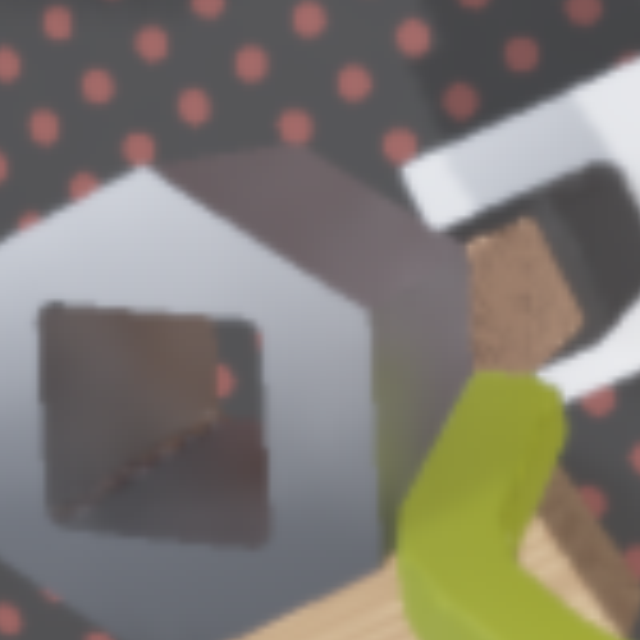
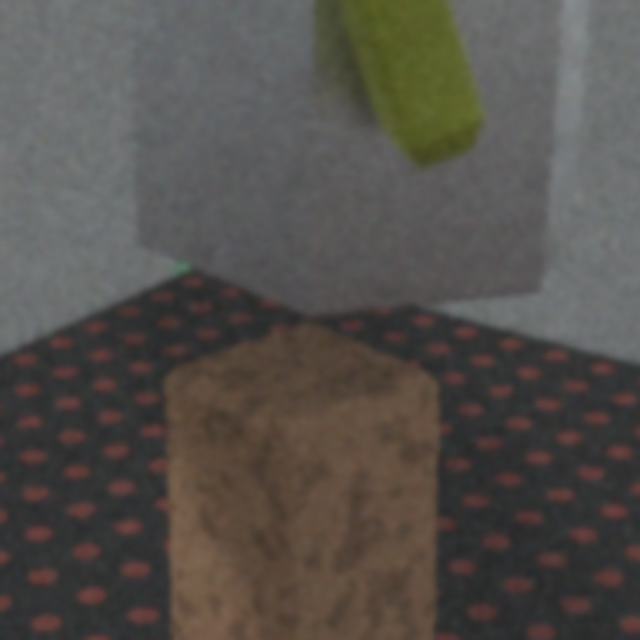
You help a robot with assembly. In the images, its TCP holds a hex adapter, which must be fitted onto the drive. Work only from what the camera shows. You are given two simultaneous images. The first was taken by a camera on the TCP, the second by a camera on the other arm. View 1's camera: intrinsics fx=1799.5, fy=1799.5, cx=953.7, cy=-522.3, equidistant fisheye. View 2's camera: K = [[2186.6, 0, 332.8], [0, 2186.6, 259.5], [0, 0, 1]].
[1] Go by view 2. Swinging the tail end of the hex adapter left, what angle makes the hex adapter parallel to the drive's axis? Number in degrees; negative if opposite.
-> 1
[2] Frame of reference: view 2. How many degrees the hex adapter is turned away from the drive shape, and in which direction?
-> 25° clockwise
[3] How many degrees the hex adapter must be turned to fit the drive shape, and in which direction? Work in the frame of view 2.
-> 25° counterclockwise
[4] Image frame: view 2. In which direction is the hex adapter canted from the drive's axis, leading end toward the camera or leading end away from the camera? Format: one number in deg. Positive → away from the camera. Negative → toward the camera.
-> 3
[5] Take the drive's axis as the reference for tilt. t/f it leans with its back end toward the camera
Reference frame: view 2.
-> true
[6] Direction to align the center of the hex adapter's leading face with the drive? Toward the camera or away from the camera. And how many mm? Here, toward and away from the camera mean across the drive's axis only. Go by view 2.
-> Toward, 3.9 mm
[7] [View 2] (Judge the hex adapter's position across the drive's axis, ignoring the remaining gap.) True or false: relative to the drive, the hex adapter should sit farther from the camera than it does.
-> False
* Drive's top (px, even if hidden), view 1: [369, 383]
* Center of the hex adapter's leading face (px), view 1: [302, 337]
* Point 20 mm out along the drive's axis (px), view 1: [289, 435]
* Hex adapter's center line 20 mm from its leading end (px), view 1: [224, 383]
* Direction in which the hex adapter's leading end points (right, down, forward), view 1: [-0.11, 0.31, 0.94]
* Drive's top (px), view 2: [301, 368]
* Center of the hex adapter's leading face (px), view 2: [361, 224]
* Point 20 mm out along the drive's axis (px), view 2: [300, 58]
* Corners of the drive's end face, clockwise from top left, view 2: [178, 365], [310, 321], [425, 371], [292, 420]
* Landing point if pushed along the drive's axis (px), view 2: [361, 344]
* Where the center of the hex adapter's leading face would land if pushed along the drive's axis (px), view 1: [334, 321]
